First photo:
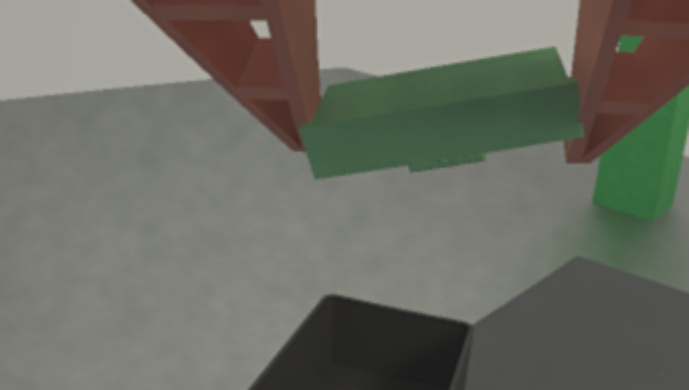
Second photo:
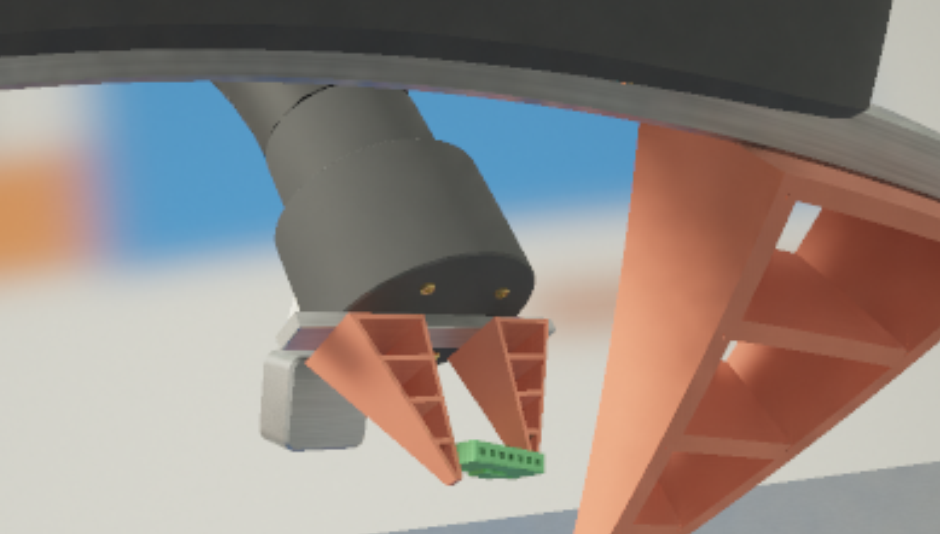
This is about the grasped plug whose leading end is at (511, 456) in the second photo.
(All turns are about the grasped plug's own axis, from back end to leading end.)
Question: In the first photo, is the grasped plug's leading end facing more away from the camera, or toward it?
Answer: Away

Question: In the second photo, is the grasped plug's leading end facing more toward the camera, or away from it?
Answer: Toward

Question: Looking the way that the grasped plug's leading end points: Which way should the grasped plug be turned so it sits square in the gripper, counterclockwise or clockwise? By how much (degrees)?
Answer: Clockwise, 13 deg

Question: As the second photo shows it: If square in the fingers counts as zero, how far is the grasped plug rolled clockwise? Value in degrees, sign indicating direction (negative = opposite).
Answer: 13

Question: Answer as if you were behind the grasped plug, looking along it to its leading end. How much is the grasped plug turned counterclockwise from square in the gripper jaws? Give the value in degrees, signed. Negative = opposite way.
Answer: 13
